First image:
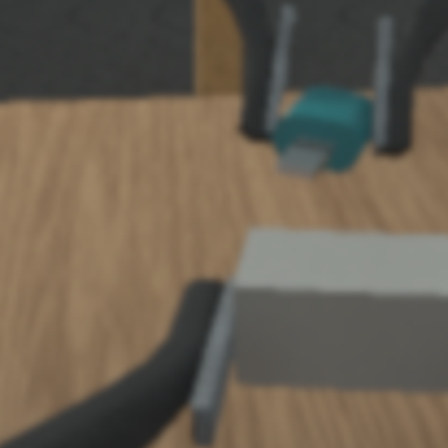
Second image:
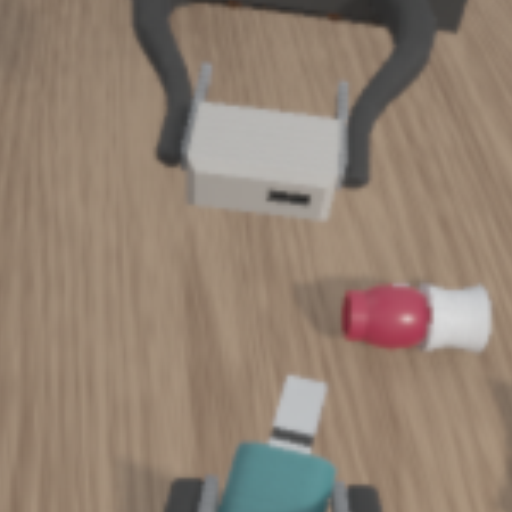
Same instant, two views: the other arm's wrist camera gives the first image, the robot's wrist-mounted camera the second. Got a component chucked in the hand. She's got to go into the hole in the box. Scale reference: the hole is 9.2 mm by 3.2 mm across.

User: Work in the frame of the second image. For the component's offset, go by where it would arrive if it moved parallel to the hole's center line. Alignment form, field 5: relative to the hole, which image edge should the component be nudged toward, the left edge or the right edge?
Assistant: Left edge
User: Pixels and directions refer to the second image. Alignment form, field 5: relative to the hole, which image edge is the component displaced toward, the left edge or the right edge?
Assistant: Right edge
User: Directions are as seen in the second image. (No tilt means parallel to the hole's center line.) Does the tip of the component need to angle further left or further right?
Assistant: Further left
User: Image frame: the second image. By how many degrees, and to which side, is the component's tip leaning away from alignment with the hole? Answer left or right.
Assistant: 10 degrees, right
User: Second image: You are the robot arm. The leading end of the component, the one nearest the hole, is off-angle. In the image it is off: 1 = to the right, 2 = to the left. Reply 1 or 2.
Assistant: 1
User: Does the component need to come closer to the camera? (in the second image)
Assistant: Yes.
